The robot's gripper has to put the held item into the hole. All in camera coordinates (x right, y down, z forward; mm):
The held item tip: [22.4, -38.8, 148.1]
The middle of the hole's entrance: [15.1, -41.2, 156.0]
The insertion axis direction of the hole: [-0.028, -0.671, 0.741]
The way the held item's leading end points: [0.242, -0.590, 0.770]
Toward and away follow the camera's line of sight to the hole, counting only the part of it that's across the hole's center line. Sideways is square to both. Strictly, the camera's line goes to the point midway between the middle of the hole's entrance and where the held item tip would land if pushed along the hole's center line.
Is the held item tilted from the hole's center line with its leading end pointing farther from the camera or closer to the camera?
Farther

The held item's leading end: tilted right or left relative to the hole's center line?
Right

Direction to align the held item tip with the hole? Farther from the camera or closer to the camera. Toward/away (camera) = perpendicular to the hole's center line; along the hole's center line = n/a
Farther

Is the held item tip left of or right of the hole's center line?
Right
